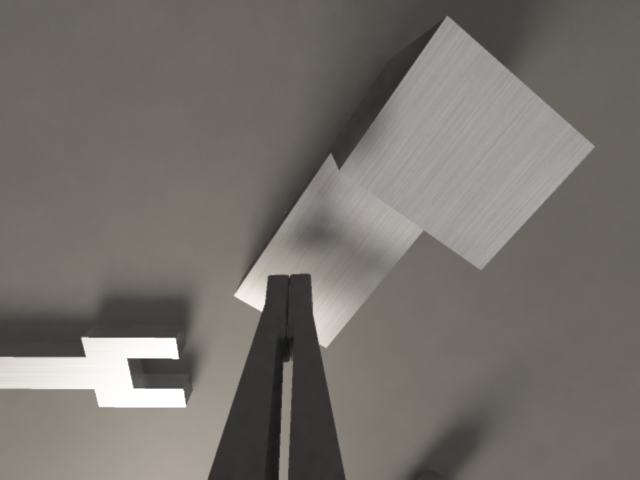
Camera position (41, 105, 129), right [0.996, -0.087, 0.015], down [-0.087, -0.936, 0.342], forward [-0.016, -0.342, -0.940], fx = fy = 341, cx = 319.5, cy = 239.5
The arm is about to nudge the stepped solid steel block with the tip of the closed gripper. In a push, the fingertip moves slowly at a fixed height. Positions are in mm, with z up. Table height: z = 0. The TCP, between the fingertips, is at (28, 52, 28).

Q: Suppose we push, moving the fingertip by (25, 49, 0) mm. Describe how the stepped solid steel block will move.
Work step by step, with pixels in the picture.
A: The push goes from (291, 288) to (360, 127).
In the picture, it goes mostly up.
The center of mass is at (387, 189). Projected to the push's height, it's at (391, 194).
The push's line passes left of the center of mass.
Pushing up, left of the center of mass, turns it clockwise.
Answer: It slides, and turns clockwise by about 25° (seen from above).

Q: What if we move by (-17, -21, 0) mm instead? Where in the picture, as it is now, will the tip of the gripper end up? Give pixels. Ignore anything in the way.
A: (250, 344)
